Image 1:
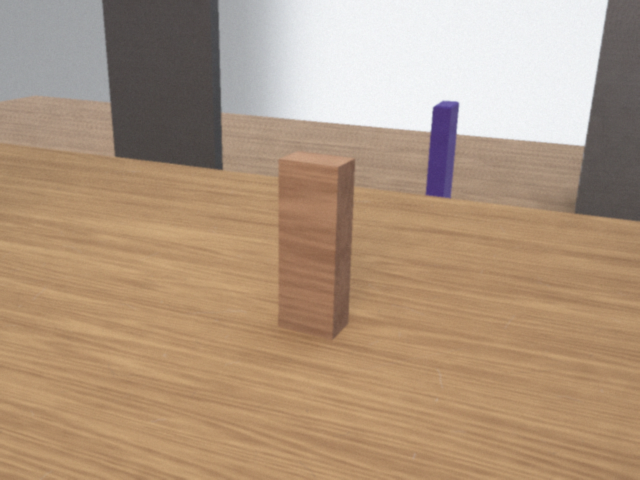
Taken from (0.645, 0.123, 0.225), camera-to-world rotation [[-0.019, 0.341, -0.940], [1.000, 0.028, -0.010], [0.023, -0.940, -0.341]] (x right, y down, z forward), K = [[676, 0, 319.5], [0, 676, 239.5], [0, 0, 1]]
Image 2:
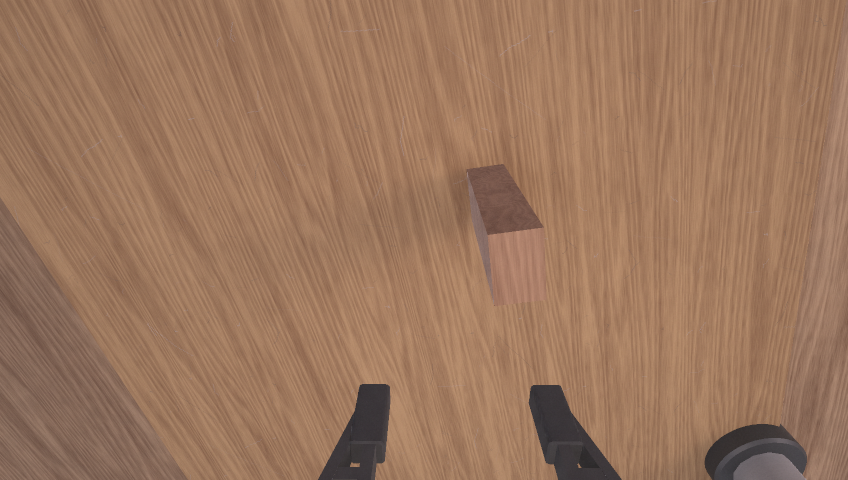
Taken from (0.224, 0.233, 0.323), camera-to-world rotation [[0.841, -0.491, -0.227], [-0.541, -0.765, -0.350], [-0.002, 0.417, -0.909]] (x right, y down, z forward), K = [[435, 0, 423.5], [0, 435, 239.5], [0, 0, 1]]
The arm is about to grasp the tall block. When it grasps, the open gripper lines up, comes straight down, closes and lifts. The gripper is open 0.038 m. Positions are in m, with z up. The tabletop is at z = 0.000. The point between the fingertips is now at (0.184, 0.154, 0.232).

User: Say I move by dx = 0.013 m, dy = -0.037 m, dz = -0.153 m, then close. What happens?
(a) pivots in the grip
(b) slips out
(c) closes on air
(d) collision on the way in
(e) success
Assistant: d

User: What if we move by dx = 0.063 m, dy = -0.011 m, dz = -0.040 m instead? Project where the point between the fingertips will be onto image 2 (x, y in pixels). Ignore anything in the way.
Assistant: (629, 249)

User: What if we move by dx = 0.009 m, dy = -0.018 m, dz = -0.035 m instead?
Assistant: (500, 343)

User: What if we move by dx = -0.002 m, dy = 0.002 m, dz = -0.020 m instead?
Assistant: (447, 345)
